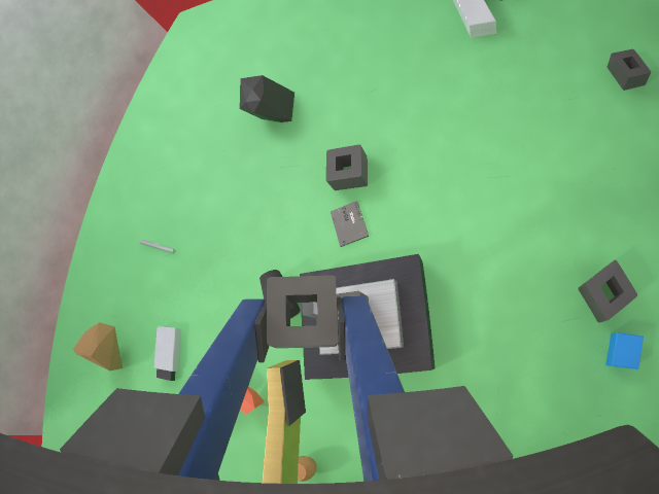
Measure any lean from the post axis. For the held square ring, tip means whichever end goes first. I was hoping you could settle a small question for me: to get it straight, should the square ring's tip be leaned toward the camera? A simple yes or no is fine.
Yes
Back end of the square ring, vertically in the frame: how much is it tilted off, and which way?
7°, up
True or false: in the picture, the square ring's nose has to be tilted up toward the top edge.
True
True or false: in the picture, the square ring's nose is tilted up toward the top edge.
False
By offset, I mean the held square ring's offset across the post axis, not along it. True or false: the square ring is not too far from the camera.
True
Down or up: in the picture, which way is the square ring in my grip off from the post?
down
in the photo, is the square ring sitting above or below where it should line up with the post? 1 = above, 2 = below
2
